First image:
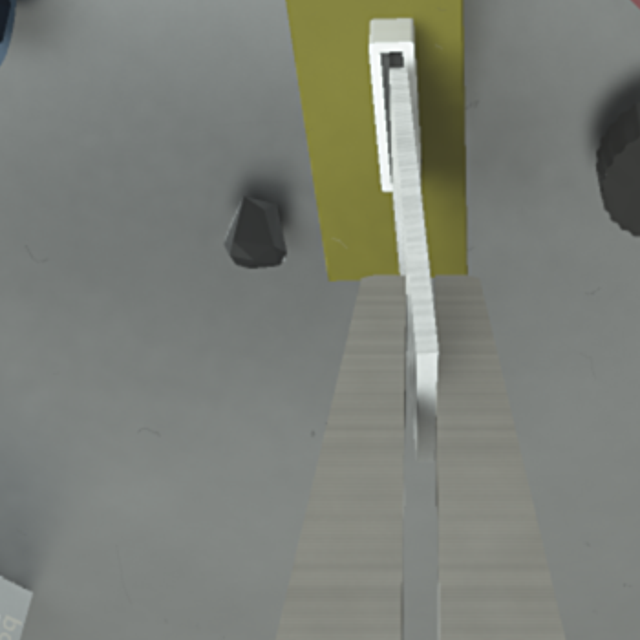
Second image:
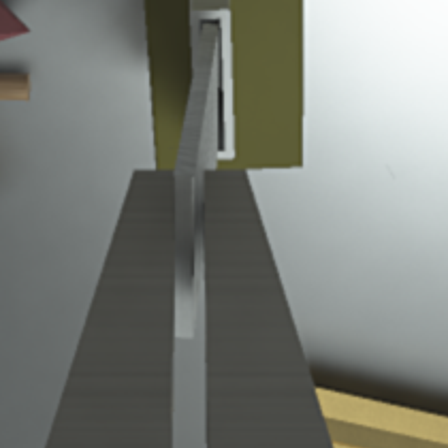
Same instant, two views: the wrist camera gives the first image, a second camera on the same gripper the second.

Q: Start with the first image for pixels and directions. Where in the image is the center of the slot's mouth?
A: (396, 121)

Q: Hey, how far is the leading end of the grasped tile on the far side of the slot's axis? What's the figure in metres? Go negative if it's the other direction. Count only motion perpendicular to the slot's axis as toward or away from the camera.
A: 0.0002

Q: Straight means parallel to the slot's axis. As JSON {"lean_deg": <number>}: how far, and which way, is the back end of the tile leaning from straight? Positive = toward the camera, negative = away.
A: {"lean_deg": -5}

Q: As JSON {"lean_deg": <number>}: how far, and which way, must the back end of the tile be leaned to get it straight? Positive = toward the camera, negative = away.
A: {"lean_deg": 5}

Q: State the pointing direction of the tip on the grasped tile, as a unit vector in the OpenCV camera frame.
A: [-0.08, -0.78, 0.62]

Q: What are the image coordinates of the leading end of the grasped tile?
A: (399, 130)

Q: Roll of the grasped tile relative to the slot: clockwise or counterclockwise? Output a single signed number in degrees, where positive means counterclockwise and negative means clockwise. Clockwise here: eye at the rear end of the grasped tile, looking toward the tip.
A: -3

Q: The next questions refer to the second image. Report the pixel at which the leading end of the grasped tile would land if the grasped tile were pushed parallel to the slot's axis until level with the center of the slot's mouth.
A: (210, 86)

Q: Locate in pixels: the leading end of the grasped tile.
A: (210, 92)

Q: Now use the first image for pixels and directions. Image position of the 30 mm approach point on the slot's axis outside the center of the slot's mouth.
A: (393, 227)

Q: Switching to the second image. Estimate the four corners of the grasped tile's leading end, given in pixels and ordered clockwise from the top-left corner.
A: (203, 23), (219, 23), (217, 158), (202, 157)

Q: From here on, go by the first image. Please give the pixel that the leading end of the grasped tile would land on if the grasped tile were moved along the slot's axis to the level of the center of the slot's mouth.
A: (399, 122)

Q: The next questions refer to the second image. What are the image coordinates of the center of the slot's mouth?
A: (212, 87)

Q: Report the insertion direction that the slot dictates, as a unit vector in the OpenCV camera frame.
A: [0.00, -0.54, 0.84]

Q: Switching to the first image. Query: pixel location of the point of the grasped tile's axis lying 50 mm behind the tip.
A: (420, 342)

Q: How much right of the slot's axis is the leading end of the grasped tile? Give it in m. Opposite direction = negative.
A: 0.0005

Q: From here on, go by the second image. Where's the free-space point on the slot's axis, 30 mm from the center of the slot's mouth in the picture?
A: (215, 167)

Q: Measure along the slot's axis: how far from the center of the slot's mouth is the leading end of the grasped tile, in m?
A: 0.0025 m
